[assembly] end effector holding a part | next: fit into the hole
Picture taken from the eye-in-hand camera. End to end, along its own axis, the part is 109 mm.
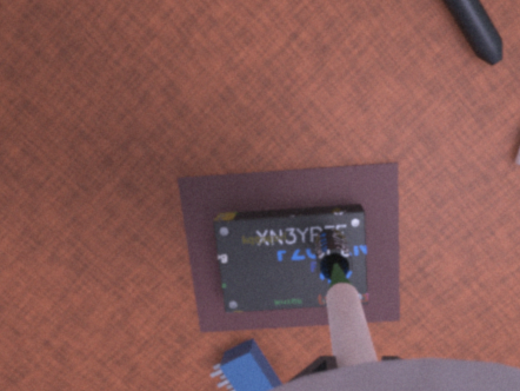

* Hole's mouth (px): [334, 266]
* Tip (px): [336, 266]
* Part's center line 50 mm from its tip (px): [346, 318]
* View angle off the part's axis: 21 deg
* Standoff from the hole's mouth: 1.8 mm
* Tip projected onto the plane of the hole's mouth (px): [335, 264]
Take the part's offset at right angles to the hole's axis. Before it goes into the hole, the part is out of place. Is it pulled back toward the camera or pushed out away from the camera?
Pulled back
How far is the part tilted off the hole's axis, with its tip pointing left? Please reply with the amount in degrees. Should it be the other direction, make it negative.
0
